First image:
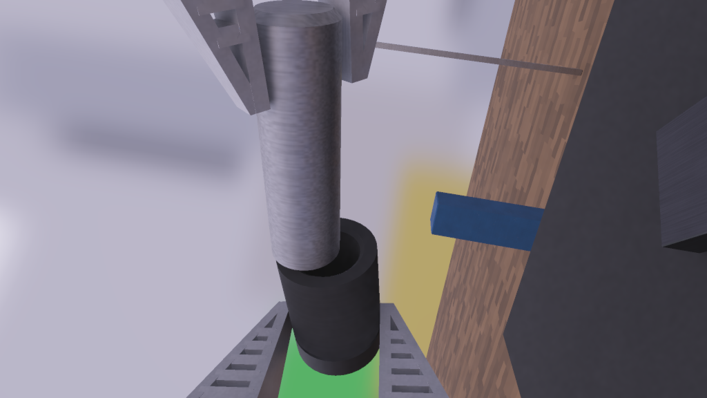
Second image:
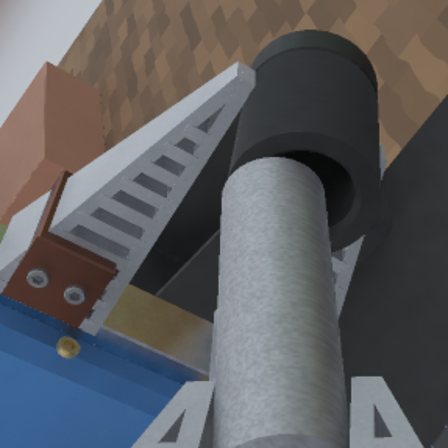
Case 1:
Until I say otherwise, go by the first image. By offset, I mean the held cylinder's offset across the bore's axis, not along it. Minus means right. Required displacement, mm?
-5 mm
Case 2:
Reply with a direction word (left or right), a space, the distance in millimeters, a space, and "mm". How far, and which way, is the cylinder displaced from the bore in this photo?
left 5 mm
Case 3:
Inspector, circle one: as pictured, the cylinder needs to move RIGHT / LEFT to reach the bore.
Right
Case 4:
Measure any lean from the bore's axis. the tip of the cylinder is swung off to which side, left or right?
left
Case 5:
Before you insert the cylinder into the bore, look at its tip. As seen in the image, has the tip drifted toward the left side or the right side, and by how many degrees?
The left side, 5.7 degrees
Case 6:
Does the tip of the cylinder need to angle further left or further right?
Further right
